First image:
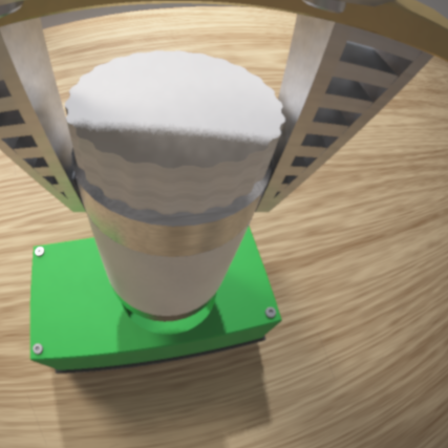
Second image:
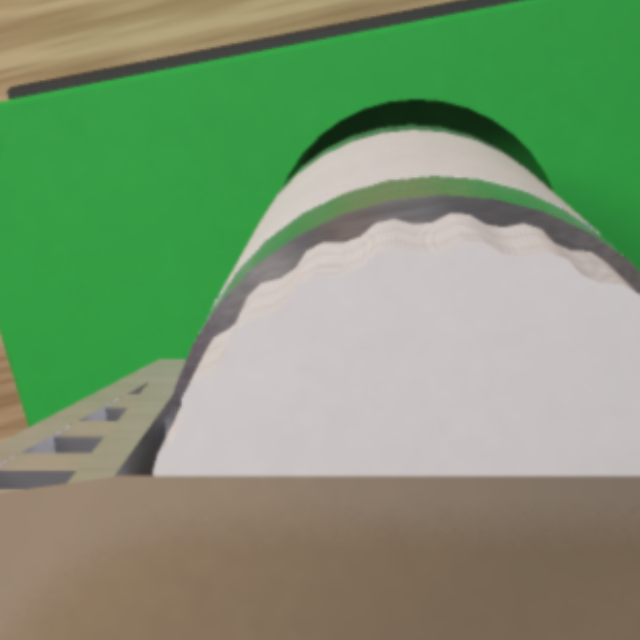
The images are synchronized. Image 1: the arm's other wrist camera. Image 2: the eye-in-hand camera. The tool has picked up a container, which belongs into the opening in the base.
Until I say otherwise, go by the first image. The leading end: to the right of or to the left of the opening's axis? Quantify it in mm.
1 mm left
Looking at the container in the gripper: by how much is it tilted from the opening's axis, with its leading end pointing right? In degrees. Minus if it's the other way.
-3
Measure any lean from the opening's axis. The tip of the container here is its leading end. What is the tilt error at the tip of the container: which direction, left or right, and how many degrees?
Left, 3°
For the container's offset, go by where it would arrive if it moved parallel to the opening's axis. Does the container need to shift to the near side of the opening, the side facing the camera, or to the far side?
far
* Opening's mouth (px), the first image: (167, 286)
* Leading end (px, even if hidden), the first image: (165, 268)
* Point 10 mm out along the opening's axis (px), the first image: (167, 278)
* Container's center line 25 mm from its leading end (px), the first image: (166, 238)
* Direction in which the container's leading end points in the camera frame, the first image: [-0.06, 0.57, 0.82]
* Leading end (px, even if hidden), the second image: (412, 288)
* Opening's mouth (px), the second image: (417, 248)
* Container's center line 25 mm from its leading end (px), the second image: (420, 333)
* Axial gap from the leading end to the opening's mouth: 24 mm
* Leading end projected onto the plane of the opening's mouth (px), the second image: (415, 256)
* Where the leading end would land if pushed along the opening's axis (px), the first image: (166, 288)
